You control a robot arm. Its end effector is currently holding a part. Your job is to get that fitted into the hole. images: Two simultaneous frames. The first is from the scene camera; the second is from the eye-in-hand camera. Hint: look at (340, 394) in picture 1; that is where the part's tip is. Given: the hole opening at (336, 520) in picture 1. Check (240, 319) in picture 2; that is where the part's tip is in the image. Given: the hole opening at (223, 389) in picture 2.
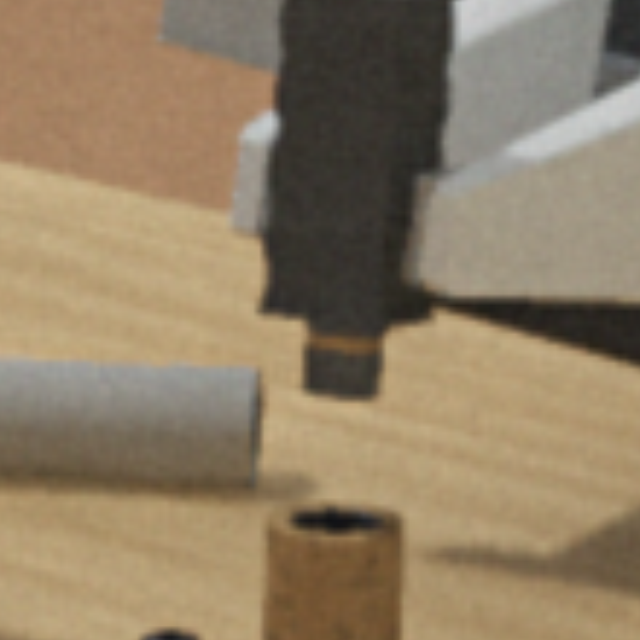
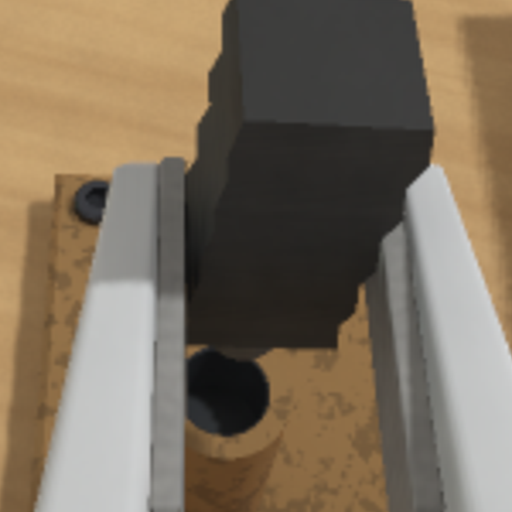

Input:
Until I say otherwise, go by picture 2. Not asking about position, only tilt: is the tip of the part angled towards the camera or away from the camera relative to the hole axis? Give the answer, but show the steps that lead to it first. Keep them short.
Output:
Tip at (240, 319)
30 mm back along its center line: (309, 123)
If it were straight, that would be at (299, 84)
The difference has a component of 33.2 px towards the camera
At about 11.12 px/mm, that's 33.2 / 11.12 = 3.0 mm
Its rear end leans asin(3.0 / 30) = 6° that way, so its tip points away from the camera
Answer: away

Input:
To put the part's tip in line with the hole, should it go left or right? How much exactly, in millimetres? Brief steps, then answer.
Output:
Tip at (240, 319), hole at (223, 389)
Gap along the axis ≈ 12.1 mm
Pushed straight in, it lands at (223, 390)
Its miss has a component of 0.6 px right
Scale that way ≈ 11.04 px/mm
Offset = 0.6 / 11.04 = 0.1 mm
Answer: left, 0.1 mm

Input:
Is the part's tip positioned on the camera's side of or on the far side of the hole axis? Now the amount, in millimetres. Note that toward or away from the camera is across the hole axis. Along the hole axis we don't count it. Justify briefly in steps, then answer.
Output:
Picture 2: tip at (240, 319), hole at (223, 389)
Picture 1: tip at (340, 394), hole at (336, 520)
Let g be the gap along the axis, d the offset away from picture 2's camera, and s the offset to the right in picture 2
s ≈ 0.1 mm
In picture 2 it looks 5.7 mm out along the axis: 0.48 g + 0.88 d = 5.7
In picture 1 it looks 11.6 mm out along the axis: 0.96 g - 0.2 d + 0.2 s = 11.6
Solving: g = 12.0 mm, d = -0.1 mm
Answer: camera's side, 0.1 mm
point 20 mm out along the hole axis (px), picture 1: (343, 311)
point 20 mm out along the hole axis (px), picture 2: (253, 265)
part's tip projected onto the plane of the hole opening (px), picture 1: (336, 520)
